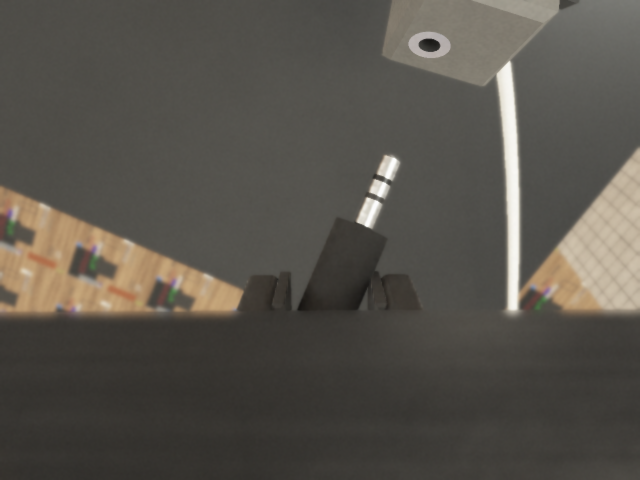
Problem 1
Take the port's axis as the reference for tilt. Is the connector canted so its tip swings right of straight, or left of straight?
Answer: Right

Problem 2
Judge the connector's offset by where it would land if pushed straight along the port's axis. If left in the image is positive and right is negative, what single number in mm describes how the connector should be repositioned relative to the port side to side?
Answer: -3 mm

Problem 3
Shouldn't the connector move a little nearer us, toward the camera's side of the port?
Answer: Yes

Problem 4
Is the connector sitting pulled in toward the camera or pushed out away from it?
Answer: Pushed out away from the camera, 3 mm.

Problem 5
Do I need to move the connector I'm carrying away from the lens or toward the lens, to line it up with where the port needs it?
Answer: I need to move it toward the lens.

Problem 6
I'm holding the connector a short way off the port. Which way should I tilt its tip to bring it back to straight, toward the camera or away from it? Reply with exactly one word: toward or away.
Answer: away

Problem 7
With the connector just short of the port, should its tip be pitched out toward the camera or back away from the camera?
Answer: Back away from the camera

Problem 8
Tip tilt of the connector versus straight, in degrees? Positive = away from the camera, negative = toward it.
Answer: -11°
